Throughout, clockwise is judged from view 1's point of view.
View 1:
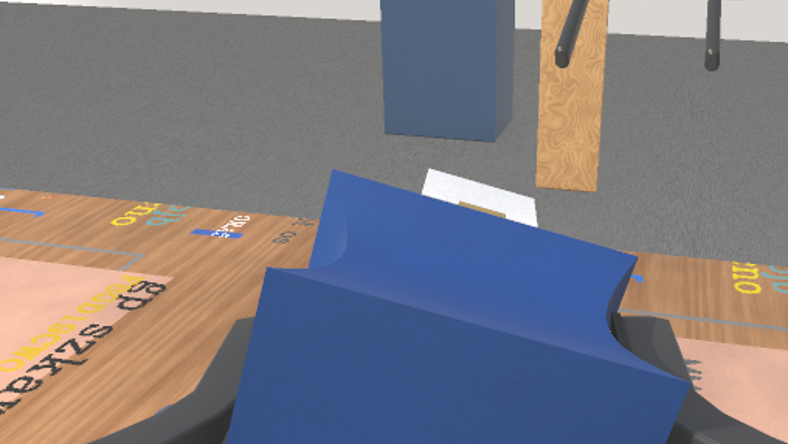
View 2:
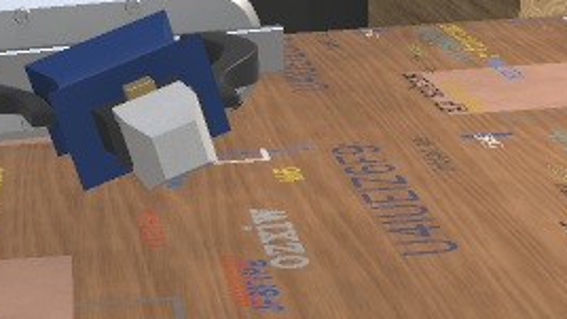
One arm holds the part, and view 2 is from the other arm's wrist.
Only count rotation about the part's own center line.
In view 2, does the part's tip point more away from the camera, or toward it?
toward
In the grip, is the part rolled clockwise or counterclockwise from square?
clockwise
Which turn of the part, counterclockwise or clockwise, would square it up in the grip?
counterclockwise
